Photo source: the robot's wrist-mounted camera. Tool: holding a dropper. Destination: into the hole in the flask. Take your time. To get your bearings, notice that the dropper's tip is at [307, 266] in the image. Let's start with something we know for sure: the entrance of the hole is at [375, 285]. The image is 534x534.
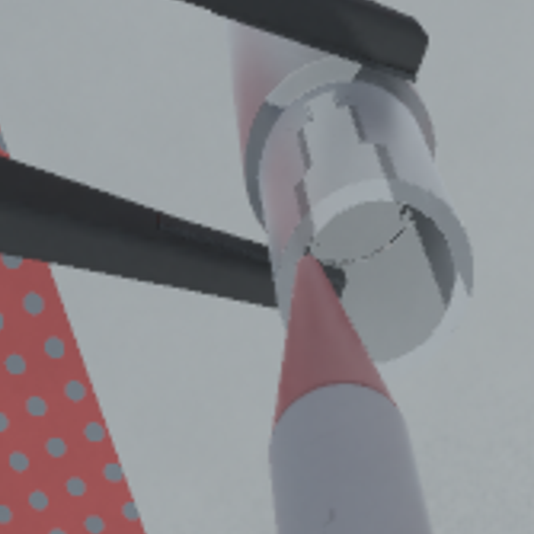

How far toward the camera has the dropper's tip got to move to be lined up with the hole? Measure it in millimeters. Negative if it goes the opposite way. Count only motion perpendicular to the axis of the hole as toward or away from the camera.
-5.0
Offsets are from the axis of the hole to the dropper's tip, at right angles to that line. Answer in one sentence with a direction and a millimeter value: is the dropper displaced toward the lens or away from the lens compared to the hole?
It is displaced 5.0 mm toward the lens.
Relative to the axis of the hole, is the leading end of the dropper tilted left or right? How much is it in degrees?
right, 1°
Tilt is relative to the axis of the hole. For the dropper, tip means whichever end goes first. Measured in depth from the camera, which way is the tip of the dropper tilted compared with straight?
Toward the camera
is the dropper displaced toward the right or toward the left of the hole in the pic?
toward the left
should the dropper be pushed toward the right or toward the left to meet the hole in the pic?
toward the right
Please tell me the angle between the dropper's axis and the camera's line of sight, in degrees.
23°
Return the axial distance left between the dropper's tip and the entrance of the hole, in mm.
3.4 mm
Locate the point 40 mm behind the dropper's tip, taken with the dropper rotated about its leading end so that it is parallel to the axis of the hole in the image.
[346, 454]
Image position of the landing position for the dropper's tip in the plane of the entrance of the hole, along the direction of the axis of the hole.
[305, 254]
